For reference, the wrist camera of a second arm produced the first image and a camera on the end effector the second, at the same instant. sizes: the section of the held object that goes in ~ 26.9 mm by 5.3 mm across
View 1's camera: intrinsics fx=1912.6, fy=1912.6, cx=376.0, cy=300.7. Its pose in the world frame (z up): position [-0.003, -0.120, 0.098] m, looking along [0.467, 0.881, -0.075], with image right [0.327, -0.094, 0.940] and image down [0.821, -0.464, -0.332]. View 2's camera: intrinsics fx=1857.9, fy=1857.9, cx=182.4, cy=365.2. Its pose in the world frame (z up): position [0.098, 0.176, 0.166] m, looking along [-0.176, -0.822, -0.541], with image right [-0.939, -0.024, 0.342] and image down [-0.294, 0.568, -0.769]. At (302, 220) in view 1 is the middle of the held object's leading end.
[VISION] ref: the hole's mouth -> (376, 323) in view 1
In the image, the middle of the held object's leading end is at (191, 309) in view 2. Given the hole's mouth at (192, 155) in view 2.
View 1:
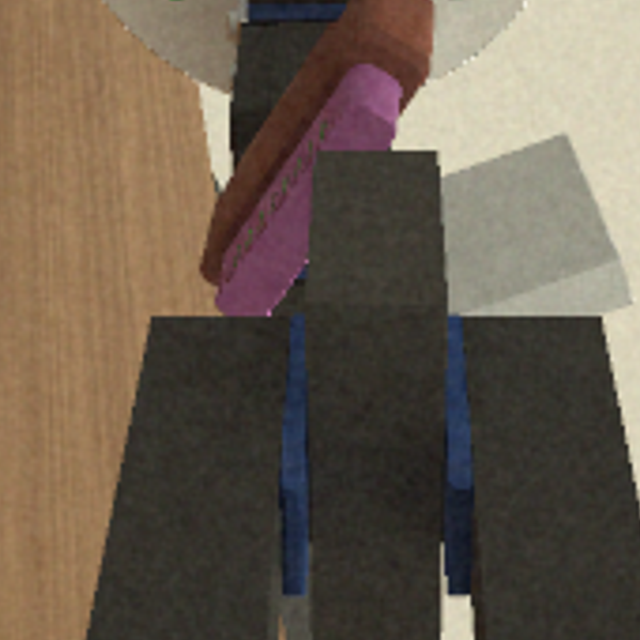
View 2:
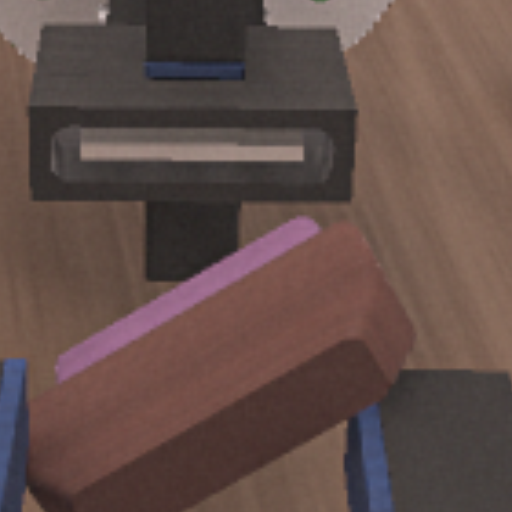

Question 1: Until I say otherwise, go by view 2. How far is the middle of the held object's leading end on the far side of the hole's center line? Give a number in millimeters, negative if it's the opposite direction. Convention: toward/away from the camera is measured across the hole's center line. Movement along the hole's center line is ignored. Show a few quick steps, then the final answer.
View 2: leading end at (191, 309), hole at (192, 155)
View 1: leading end at (302, 220), hole at (376, 323)
Let g be the gap along the axis, d the offset away from view 2's camera, and s the offset to the right in view 2
s ≈ -0.5 mm
In view 2 it looks 13.6 mm out along the axis: 0.39 g + 0.92 d = 13.6
In view 1 it looks 9.4 mm out along the axis: 0.5 g + 0.04 d + 0.86 s = 9.4
Solving: g = 19.1 mm, d = 6.7 mm
Answer: 6.7
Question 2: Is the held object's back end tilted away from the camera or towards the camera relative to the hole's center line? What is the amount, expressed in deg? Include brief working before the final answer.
If it were straight, the held object would be seen about 28° from end-on
It's seen about 25° from end-on
Its back end leans 28 - 25 = 3° towards the camera, so its leading end points away from the camera
Answer: Towards, 3 degrees
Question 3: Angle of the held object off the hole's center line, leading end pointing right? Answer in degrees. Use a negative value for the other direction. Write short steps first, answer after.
Leading end at (191, 309)
20 mm back along its center line: (220, 410)
If it were straight, that would be at (195, 425)
The difference has a component of 25.3 px right
At about 12.56 px/mm, that's 25.3 / 12.56 = 2.0 mm
Its back end leans asin(2.0 / 20) = 6° that way, so its leading end points left
Answer: -6
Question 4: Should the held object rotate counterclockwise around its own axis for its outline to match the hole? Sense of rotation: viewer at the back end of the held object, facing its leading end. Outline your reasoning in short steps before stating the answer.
Across its leading end, its midline runs from (63, 383) to (322, 232)
Matched to the hole, that would run from (40, 314) to (340, 304)
So it's rolled about 31° counterclockwise
Answer: No
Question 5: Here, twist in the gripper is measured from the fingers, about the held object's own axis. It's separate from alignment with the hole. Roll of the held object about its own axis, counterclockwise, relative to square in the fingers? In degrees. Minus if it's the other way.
31
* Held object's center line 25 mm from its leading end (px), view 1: (325, 87)
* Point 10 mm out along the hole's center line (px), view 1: (376, 265)
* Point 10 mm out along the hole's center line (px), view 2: (193, 198)
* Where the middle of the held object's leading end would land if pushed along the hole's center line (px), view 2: (188, 219)
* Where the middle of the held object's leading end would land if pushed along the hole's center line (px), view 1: (294, 325)
